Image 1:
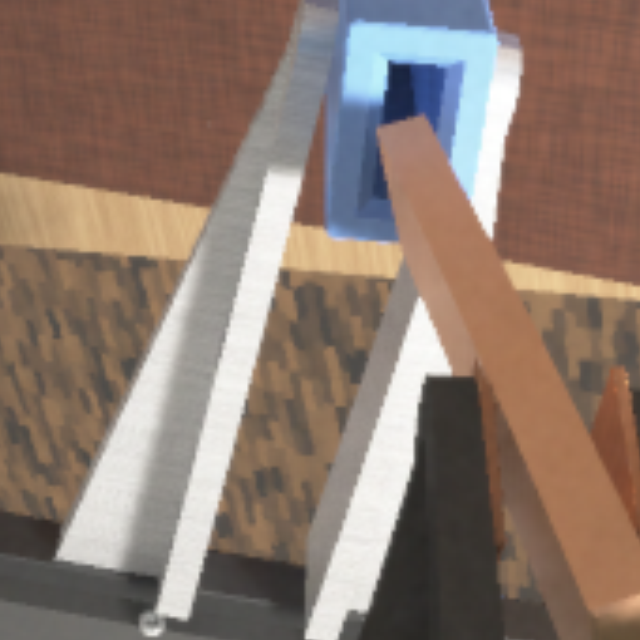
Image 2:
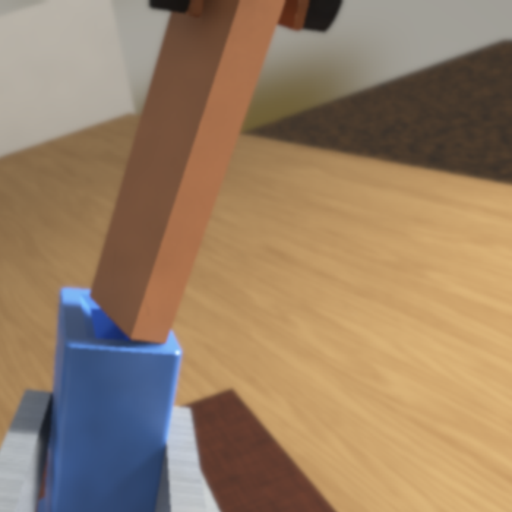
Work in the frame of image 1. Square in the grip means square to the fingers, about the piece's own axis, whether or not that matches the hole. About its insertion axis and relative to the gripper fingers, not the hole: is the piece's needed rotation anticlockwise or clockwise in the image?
clockwise
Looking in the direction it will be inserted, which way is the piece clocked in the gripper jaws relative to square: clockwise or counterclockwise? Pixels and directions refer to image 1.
Counterclockwise
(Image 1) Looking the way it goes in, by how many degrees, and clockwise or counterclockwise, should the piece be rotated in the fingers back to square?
It should be rotated 17° clockwise back to square.
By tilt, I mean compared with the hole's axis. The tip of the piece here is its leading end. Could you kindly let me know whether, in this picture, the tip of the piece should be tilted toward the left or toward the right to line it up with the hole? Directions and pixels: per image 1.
The tip should be tilted toward the right.
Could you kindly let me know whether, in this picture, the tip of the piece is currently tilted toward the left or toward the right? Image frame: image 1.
The tip is tilted toward the left.
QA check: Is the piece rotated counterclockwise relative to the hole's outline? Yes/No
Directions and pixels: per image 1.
Yes
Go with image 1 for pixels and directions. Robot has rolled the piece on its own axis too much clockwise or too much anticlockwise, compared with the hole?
anticlockwise
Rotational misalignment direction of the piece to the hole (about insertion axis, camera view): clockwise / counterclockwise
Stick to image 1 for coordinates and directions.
counterclockwise
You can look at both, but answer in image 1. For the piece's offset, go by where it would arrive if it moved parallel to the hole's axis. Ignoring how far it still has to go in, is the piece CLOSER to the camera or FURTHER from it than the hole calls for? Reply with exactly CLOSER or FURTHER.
FURTHER
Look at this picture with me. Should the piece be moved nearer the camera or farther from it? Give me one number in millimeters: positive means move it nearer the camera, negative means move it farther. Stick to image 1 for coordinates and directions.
+6 mm
